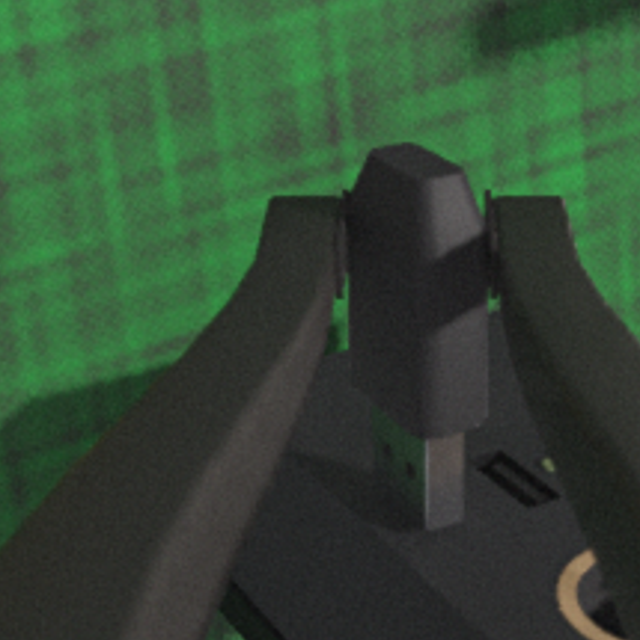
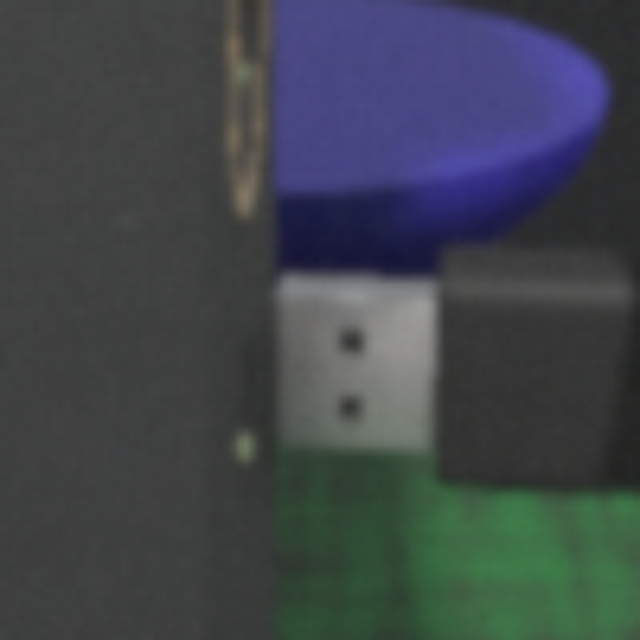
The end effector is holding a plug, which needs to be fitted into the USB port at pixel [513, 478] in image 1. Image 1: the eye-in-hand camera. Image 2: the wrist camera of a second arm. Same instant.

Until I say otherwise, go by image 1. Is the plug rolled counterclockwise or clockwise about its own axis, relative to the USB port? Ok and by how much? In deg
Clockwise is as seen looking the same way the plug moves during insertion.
0.9 degrees clockwise

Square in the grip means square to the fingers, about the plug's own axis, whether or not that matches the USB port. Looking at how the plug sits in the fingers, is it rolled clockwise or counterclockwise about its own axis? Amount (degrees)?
30.5 degrees counterclockwise

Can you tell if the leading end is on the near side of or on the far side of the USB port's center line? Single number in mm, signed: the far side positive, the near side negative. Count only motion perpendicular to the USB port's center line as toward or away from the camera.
-6.8

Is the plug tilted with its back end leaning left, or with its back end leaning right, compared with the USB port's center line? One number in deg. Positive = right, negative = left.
-0.2

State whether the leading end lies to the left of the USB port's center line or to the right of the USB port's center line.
Left

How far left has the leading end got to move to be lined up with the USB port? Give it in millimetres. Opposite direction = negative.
-10.7

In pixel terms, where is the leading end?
(417, 502)

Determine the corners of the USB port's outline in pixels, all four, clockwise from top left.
(466, 460), (500, 449), (563, 497), (527, 509)

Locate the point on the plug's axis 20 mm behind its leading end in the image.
(416, 333)

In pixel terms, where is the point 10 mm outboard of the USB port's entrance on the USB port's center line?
(515, 398)

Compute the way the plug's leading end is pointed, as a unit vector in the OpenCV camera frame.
[0.00, 0.96, 0.26]

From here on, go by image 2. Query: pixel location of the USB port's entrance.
(249, 421)

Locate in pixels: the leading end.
(277, 361)

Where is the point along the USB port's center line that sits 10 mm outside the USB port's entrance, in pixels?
(389, 426)

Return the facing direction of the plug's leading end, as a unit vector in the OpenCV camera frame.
[-1.00, -0.04, 0.06]

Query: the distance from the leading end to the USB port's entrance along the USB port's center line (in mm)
0.8

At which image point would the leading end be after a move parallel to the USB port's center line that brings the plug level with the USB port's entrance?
(266, 360)

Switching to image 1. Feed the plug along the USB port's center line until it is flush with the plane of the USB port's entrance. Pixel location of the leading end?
(417, 508)
